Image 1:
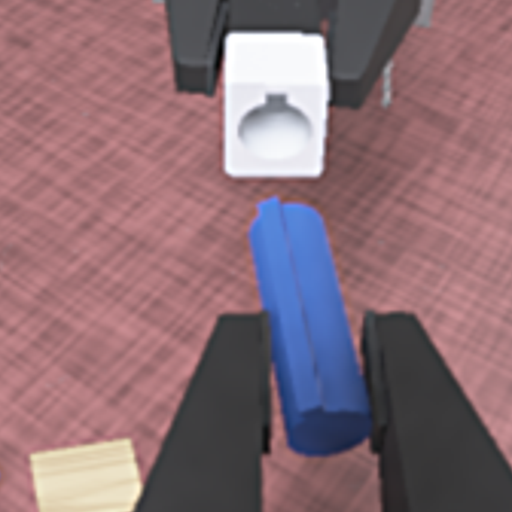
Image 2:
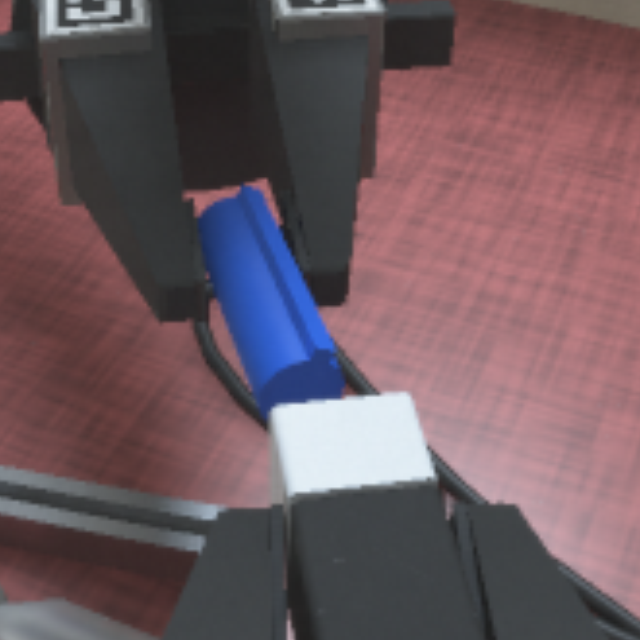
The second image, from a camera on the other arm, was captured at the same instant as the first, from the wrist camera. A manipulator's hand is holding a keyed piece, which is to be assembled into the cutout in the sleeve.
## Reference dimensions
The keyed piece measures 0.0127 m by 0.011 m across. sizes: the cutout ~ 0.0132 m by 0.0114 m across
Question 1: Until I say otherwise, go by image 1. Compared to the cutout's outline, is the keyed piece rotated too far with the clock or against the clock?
against

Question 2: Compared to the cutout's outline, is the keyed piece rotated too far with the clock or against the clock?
against

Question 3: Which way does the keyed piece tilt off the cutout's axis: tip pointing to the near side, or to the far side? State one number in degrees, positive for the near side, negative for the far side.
0

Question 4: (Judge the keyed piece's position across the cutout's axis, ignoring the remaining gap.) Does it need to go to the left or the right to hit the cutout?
left

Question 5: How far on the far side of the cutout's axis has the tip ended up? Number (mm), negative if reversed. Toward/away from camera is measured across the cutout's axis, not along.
5

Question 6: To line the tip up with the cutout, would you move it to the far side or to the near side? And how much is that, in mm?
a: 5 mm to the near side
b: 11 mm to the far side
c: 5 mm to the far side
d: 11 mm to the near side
a

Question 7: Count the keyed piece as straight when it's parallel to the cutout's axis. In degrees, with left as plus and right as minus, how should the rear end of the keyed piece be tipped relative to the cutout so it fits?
+8°
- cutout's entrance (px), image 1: (275, 131)
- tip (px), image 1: (286, 231)
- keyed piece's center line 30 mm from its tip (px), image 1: (324, 405)
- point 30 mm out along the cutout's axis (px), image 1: (278, 283)
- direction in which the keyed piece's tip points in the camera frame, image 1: [-0.13, -0.67, 0.73]
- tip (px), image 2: (301, 394)
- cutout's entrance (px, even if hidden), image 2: (338, 458)
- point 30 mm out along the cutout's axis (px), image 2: (296, 283)
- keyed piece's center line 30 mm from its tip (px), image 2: (238, 246)
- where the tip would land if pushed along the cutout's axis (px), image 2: (323, 492)
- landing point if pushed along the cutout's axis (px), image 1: (283, 157)

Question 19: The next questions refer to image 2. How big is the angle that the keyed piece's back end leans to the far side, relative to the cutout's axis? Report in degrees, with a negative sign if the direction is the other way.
-1
